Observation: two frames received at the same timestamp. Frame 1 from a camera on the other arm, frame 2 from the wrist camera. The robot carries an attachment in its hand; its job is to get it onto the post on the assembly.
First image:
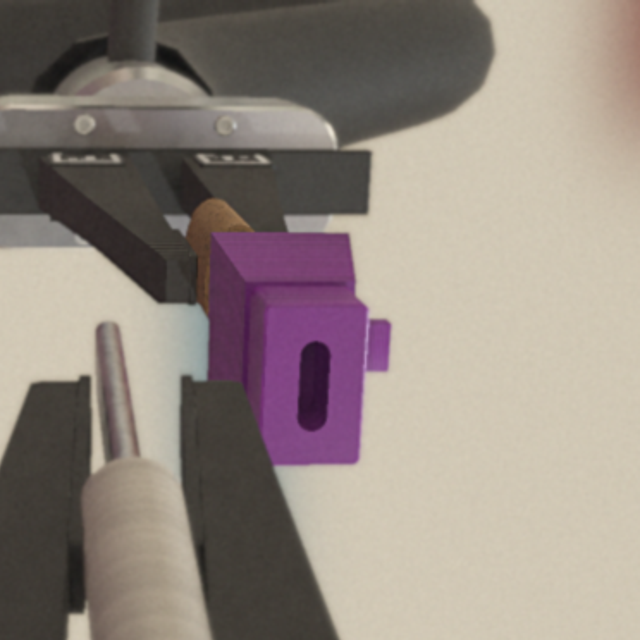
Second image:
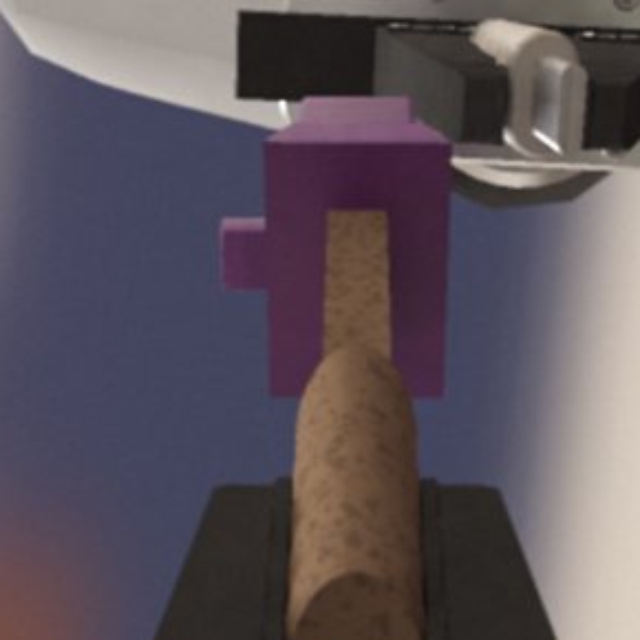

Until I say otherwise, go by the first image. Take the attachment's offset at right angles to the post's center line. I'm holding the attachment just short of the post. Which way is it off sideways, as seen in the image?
Right.
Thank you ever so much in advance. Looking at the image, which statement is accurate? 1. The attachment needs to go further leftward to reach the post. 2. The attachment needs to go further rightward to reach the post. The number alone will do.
1
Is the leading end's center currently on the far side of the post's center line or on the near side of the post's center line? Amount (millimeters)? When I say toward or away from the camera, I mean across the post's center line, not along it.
13.6 mm to the far side
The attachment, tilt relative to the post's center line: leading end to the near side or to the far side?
Near side
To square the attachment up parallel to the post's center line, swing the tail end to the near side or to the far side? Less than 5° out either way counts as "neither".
Near side
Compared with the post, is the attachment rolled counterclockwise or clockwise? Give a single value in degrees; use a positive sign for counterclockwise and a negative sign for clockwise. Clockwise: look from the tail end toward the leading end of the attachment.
2
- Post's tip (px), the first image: [108, 361]
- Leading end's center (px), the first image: [313, 386]
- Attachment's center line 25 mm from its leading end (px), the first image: [274, 335]
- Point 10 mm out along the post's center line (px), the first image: [101, 315]
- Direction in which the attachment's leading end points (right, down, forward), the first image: [0.08, 0.29, -0.95]
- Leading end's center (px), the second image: [357, 180]
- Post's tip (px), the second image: [571, 110]
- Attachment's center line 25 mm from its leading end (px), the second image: [357, 279]
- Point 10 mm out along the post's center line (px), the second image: [583, 116]
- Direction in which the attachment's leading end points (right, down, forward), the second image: [-0.01, -0.55, 0.84]
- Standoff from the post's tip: 6.0 mm
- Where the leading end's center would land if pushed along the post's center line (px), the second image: [356, 175]
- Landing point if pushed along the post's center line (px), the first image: [324, 415]
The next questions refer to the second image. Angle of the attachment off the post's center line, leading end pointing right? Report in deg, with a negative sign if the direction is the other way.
1
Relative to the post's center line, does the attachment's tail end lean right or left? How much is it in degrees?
1° left
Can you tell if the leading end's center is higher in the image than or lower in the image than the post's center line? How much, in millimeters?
7.0 mm lower
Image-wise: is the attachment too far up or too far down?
Too far down
